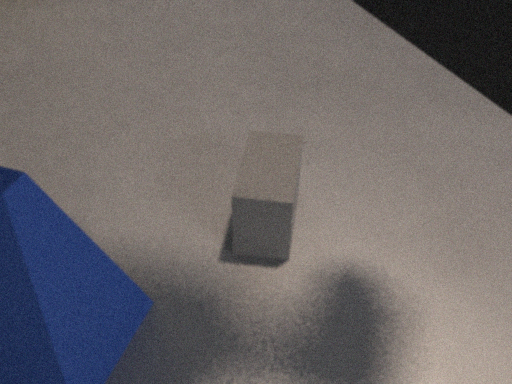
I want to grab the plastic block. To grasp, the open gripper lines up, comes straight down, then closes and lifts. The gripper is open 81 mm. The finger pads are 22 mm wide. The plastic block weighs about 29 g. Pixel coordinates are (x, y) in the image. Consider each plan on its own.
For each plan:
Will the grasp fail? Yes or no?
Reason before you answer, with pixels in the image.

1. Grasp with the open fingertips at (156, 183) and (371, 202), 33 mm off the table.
Way in: clear.
Between the pads: nothing. They close 2 mm short of it.
Answer: Yes

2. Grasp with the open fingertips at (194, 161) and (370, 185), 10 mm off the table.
Way in: clear.
The fingers overlap it by 21 mm from their tips.
Width at the pads: 23 mm
Once gripped, the pads press on it head-on.
Weight: about 29 g
Center of mass: (268, 193), 19 mm horizontally from the middle of where it's gripped
The pads can hold that.
Answer: No

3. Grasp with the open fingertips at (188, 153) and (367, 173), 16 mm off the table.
Way in: clear.
The fingers overlap it by 15 mm from their tips.
Width at the pads: 22 mm
Once gripped, the pads press on it head-on.
Weight: about 29 g
Center of mass: (268, 193), 18 mm horizontally from the middle of where it's gripped
The pads can hold that.
Answer: No
